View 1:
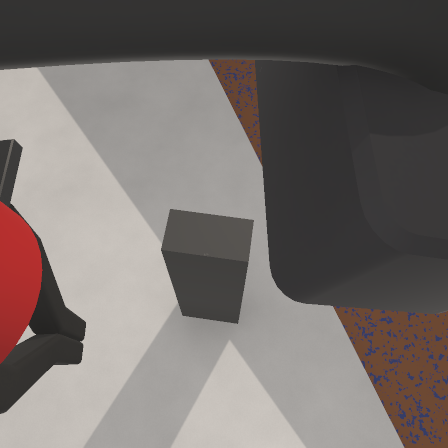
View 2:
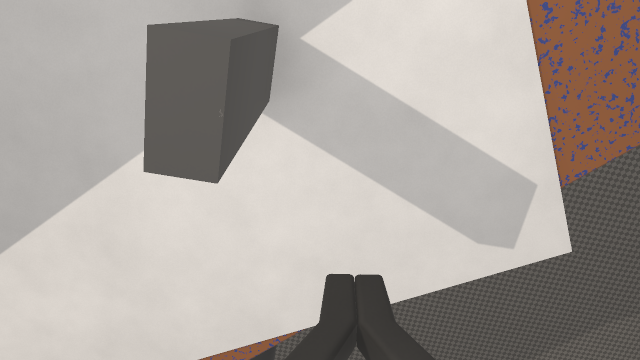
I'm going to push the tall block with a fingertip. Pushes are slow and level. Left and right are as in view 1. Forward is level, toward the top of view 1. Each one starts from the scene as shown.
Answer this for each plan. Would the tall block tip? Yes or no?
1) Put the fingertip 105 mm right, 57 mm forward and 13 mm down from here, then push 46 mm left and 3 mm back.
Yes
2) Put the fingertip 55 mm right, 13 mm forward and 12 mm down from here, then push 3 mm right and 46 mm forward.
Yes
